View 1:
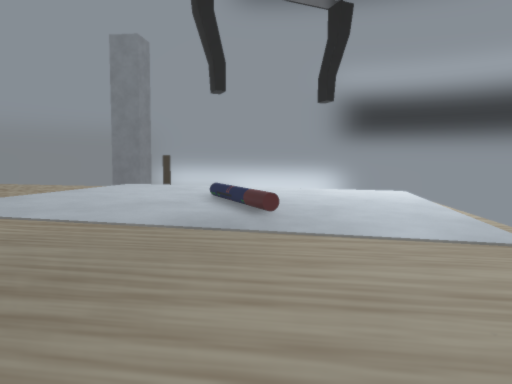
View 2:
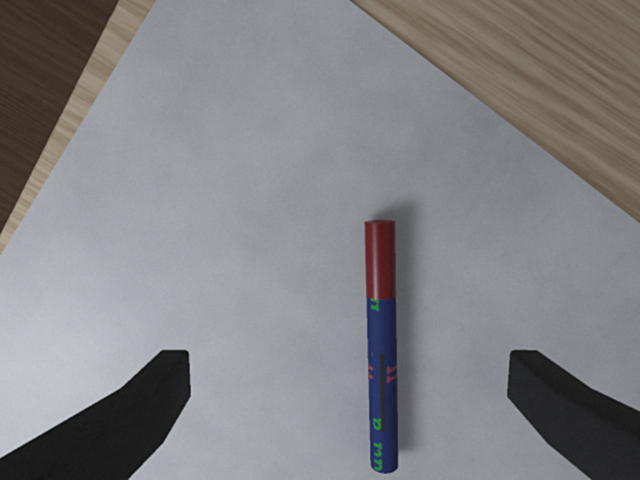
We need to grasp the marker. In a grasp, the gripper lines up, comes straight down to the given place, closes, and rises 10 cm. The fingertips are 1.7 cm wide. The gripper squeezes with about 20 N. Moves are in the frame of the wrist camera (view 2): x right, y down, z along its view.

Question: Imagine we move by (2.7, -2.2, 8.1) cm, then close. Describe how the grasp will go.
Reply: The fingers miss it, and close on air.

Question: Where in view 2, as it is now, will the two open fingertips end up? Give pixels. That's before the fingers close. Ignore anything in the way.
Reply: (289, 281) and (491, 281)

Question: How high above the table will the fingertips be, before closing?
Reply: 1.9 cm

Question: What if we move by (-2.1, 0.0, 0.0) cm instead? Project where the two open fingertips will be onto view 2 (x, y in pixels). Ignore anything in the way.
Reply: (125, 374) and (444, 374)

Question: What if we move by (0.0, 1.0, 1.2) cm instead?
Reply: (200, 392) and (493, 392)

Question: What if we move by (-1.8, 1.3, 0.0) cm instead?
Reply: (133, 414) and (451, 414)
